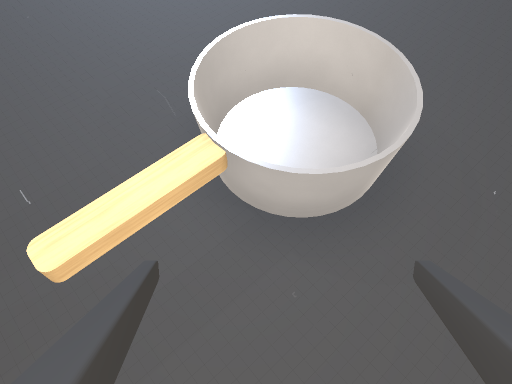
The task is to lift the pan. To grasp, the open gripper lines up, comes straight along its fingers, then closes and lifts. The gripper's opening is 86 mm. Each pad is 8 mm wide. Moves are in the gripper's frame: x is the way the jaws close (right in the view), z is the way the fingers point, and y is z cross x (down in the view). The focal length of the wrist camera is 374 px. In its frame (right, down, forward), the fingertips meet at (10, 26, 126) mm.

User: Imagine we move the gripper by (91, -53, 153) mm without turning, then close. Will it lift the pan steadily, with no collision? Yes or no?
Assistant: No

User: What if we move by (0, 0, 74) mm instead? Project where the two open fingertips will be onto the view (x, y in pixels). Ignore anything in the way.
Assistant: (193, 201) and (357, 201)

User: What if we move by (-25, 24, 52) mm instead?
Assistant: (137, 261) and (313, 261)
